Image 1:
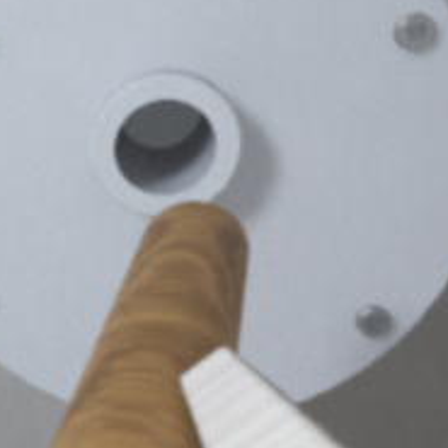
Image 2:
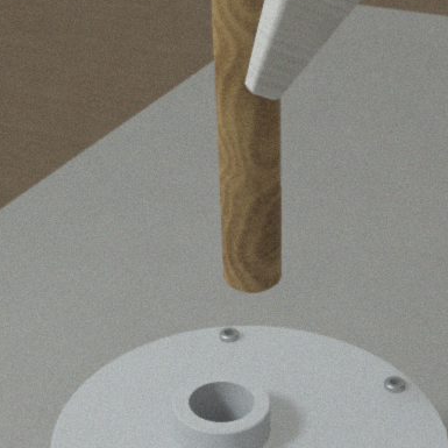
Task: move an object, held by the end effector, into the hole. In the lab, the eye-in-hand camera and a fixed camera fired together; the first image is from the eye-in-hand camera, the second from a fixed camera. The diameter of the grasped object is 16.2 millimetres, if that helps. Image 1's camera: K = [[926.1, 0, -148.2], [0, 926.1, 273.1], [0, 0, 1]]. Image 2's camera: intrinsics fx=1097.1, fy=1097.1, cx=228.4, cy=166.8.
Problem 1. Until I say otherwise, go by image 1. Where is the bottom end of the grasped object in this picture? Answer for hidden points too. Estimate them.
(195, 246)
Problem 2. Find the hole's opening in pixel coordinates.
(164, 148)
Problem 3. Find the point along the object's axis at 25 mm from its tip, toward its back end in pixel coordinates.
(179, 304)
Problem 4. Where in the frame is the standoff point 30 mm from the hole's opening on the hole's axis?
(168, 183)
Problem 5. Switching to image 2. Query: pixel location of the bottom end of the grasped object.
(252, 279)
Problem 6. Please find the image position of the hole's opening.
(221, 401)
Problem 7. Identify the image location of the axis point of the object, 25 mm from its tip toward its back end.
(250, 204)
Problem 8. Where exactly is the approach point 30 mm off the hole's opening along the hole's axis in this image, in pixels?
(221, 314)
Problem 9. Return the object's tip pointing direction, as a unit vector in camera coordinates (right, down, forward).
[0.03, 0.84, 0.54]
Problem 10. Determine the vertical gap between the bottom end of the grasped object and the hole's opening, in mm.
41
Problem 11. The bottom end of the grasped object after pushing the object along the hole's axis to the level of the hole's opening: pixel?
(251, 401)
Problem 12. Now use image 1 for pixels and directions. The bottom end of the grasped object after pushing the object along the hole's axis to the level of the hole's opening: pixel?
(183, 185)
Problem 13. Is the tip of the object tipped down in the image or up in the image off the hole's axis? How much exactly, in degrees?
2° up
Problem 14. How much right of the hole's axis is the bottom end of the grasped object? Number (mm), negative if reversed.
4
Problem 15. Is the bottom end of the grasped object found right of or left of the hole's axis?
right
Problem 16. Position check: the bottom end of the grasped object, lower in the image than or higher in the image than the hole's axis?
lower
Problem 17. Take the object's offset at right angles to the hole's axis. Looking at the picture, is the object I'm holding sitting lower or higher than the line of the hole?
lower
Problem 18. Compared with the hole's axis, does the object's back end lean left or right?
left
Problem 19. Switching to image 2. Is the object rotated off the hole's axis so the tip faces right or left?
right
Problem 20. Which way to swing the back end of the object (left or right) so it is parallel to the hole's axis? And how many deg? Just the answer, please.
2° right
